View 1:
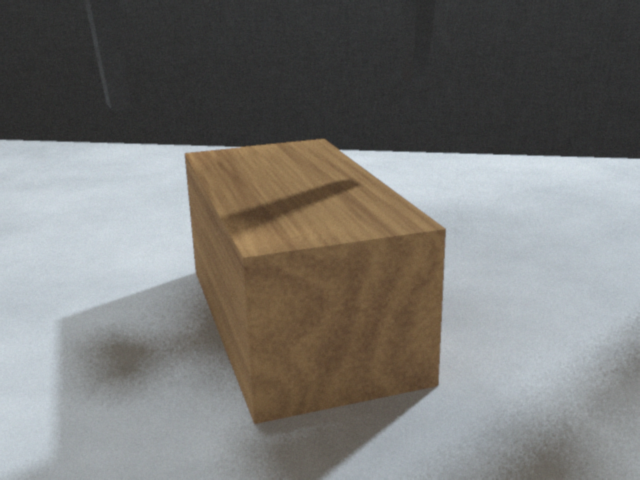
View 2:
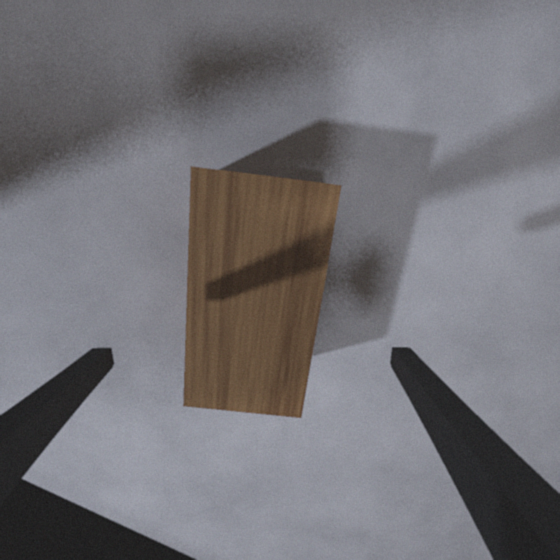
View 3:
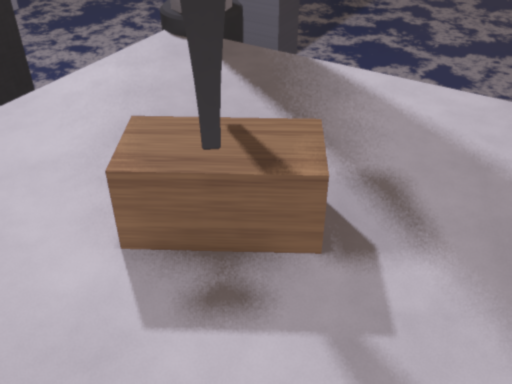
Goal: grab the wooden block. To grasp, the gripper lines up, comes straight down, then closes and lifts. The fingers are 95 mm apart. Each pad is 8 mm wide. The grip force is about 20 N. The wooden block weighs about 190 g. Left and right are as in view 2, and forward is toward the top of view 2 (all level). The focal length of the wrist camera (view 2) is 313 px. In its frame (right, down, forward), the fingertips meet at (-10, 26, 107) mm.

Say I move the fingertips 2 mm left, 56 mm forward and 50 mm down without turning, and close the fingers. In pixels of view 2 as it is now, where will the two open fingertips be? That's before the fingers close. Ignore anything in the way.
(145, 184) and (362, 183)

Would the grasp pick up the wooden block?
Yes

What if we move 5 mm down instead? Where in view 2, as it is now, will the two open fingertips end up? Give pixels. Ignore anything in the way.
(119, 348) and (386, 348)

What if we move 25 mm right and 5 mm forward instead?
(185, 343) and (467, 342)

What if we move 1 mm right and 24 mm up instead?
(71, 402) and (422, 401)

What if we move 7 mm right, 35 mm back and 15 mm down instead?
(161, 409) and (387, 408)

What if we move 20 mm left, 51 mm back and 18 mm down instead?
(106, 434) and (319, 434)

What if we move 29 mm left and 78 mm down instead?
(131, 283) and (295, 283)

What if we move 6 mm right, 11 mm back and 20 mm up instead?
(105, 426) and (431, 426)

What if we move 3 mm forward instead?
(111, 347) and (391, 347)
